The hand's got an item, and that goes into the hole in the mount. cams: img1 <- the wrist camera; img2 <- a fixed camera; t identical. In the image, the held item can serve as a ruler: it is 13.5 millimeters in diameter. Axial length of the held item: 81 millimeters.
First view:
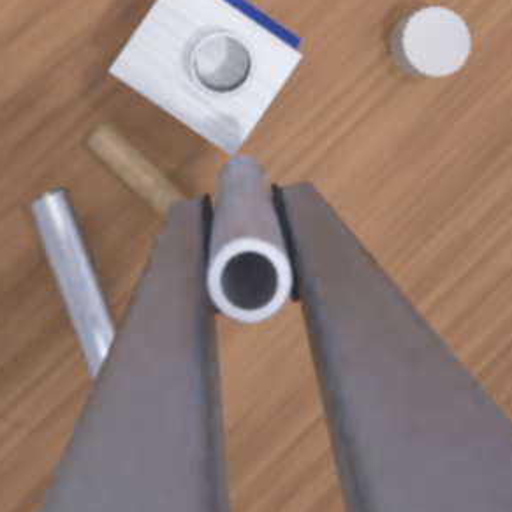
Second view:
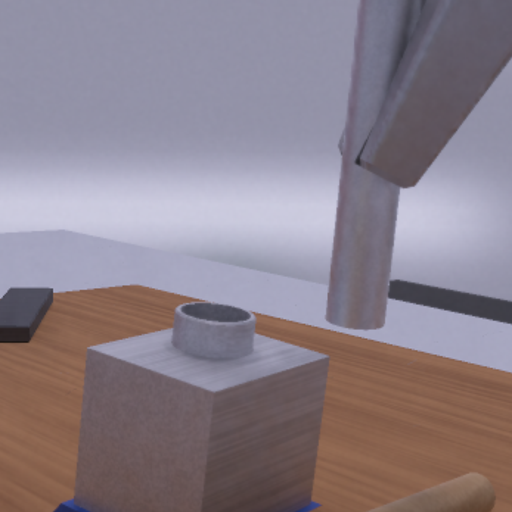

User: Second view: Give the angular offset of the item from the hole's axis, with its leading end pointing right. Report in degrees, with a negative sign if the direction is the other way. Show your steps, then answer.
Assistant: Leading end at (354, 321)
50 mm back along its center line: (378, 103)
If it were straight, that would be at (384, 103)
The difference has a component of 5.7 px left
At about 4.58 px/mm, that's 5.7 / 4.58 = 1.2 mm
Its back end leans asin(1.2 / 50) = 1° that way, so its leading end points right
Answer: +1

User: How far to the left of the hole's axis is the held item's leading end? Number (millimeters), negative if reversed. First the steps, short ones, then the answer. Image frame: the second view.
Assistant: Leading end at (354, 321), hole at (215, 312)
Gap along the axis ≈ 0.4 mm
Pushed straight in, it lands at (354, 322)
Its miss has a component of 139.1 px right
Scale that way ≈ 4.41 px/mm
Offset = 139.1 / 4.41 = 31.5 mm
Answer: -31.5

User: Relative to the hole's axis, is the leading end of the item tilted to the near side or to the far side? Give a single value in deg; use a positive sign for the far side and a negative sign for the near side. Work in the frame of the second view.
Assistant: +1

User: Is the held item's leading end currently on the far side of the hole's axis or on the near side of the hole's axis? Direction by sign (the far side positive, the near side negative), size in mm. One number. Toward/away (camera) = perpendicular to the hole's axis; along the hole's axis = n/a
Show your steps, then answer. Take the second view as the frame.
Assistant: Leading end at (354, 321), hole at (215, 312)
Gap along the axis ≈ 0.4 mm
Pushed straight in, it lands at (354, 322)
Its miss has a component of 7.0 px to the far side
Scale that way ≈ 1.08 px/mm
Offset = 7.0 / 1.08 = 6.5 mm
Answer: +6.5
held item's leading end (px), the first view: (241, 179)
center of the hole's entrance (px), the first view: (222, 64)
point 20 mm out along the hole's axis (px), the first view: (223, 68)
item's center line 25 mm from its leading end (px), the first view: (243, 200)
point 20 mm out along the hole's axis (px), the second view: (225, 225)
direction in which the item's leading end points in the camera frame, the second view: [-0.08, 0.97, 0.21]
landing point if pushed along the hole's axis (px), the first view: (241, 179)
